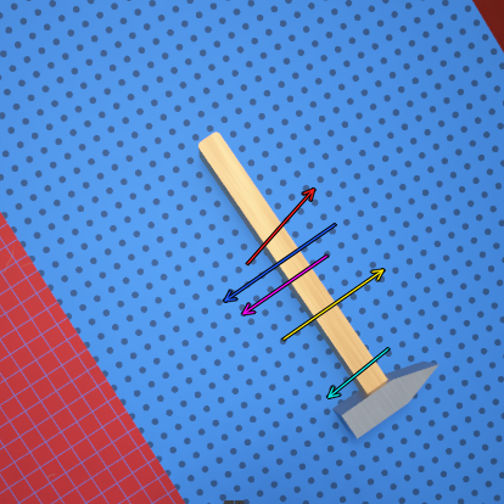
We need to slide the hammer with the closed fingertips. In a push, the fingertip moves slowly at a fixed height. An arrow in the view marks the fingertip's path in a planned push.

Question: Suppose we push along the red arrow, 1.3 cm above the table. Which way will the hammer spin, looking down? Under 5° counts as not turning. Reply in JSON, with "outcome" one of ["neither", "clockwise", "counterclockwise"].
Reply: {"outcome": "clockwise"}
